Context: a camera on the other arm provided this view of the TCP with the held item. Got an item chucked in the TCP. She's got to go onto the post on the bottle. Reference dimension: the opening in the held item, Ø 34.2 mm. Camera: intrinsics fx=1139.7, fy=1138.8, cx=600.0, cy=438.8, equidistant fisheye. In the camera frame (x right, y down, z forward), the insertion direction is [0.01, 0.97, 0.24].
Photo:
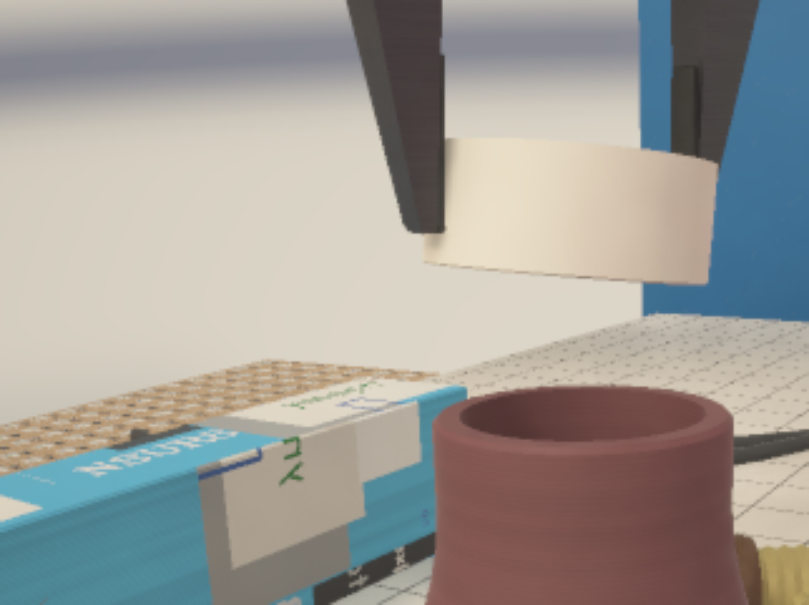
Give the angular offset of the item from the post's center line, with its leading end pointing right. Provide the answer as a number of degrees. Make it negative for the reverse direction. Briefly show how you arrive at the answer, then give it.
Leading end at (564, 272)
10 mm back along its center line: (570, 199)
If it were straight, that would be at (563, 198)
The difference has a component of 7.2 px right
At about 7.42 px/mm, that's 7.2 / 7.42 = 1.0 mm
Its tail end leans asin(1.0 / 10) = 6° that way, so its leading end points left
Answer: -6
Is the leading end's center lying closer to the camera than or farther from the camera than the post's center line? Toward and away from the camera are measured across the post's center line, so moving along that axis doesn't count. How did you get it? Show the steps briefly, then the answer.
Leading end at (564, 272), post at (582, 412)
Gap along the axis ≈ 12.6 mm
Pushed straight on, it lands at (566, 363)
Its miss has a component of 48.4 px farther from the camera
Scale that way ≈ 1.53 px/mm
Offset = 48.4 / 1.53 = 31.6 mm
Answer: Farther
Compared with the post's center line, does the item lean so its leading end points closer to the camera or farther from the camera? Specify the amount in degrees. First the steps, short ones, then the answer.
If it were straight, the item would be seen about 85° from end-on
It's seen about 88° from end-on
Its tail end leans 88 - 85 = 3° farther from the camera, so its leading end points closer to the camera
Answer: 3° closer
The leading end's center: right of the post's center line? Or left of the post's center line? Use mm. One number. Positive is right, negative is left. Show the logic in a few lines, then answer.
Leading end at (564, 272), post at (582, 412)
Gap along the axis ≈ 12.6 mm
Pushed straight on, it lands at (566, 363)
Its miss has a component of 15.4 px left
Scale that way ≈ 8.08 px/mm
Offset = 15.4 / 8.08 = 1.9 mm
Answer: -1.9
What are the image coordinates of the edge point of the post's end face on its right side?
(726, 409)
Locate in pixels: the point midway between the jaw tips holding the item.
(566, 224)
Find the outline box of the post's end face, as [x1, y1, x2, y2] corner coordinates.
[438, 384, 727, 447]
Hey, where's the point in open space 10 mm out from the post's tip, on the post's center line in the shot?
(581, 322)
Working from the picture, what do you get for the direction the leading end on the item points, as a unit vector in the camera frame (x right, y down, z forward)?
[-0.08, 0.98, 0.17]
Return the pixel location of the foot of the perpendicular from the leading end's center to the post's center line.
(581, 298)
